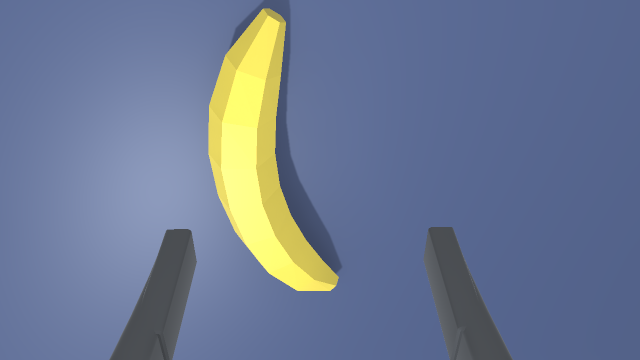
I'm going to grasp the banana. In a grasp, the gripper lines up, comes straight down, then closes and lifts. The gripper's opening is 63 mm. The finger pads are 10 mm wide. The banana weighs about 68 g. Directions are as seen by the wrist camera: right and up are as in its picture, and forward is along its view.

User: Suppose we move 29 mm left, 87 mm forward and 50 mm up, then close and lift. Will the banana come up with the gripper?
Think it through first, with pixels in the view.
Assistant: Open fingertips: (176, 106) and (319, 106)
Their height above the table: 7 mm
Way in: clear.
The fingers overlap it by 18 mm from their tips.
Width at the pads: 30 mm
Once gripped, the pads press on it about 10° from head-on.
Weight: about 68 g
Center of mass: (262, 187), 41 mm horizontally from the middle of where it's gripped
The pads can hold that.
Answer: Yes.

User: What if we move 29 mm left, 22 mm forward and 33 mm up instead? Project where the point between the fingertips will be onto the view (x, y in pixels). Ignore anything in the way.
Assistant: (220, 132)

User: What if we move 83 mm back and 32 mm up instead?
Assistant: (297, 51)

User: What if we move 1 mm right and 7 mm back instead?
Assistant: (313, 249)
